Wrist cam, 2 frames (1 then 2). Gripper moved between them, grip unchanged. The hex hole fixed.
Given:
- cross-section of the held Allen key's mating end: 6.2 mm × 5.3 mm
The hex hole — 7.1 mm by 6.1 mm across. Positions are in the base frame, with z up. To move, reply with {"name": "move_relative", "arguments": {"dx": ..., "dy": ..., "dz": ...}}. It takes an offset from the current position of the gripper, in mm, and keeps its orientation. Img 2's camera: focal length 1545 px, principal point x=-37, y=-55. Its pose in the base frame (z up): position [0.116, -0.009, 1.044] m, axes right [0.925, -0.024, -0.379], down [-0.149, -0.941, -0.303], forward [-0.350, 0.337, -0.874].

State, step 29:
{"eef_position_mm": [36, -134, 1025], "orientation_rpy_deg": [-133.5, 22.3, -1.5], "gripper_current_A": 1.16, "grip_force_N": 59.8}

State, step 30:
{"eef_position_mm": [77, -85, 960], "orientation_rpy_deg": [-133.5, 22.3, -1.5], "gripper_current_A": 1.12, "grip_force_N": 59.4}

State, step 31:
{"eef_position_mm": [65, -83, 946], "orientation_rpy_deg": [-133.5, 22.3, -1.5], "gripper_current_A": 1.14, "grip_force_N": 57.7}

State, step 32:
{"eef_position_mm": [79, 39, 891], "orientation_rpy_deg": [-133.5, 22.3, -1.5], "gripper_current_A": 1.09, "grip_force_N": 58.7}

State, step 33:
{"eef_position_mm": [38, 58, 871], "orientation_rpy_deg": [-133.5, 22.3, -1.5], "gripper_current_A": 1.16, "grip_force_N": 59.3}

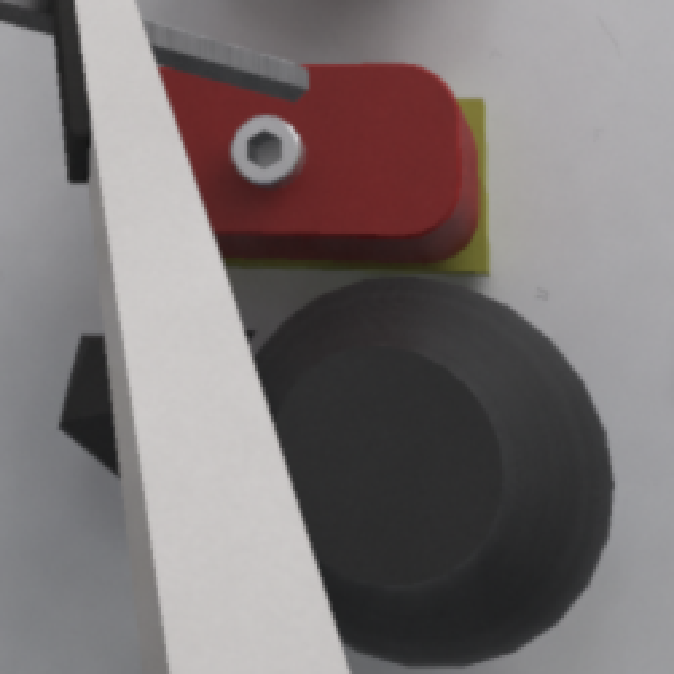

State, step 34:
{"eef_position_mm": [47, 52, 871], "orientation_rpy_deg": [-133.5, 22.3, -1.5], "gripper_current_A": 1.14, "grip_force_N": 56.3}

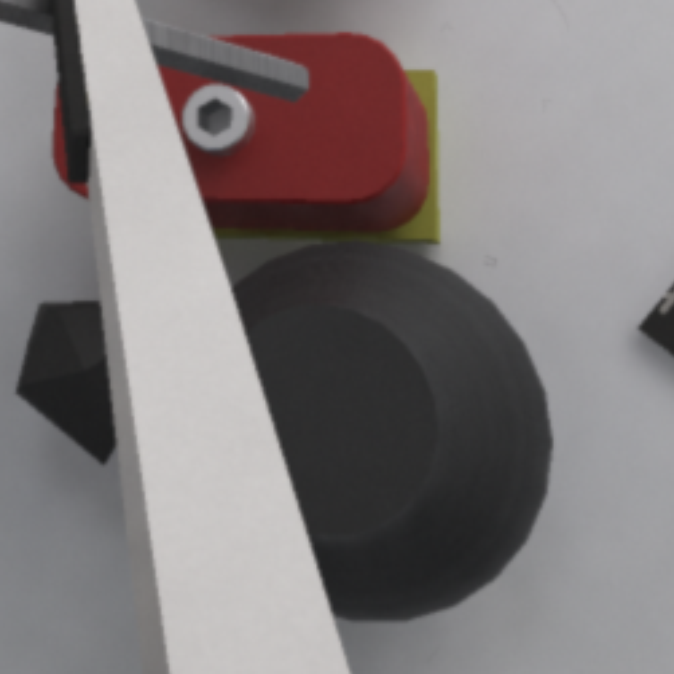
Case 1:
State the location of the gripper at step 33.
[38, 58, 871]

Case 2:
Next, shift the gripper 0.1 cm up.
{"name": "move_relative", "arguments": {"dx": 0, "dy": 0, "dz": 1}}
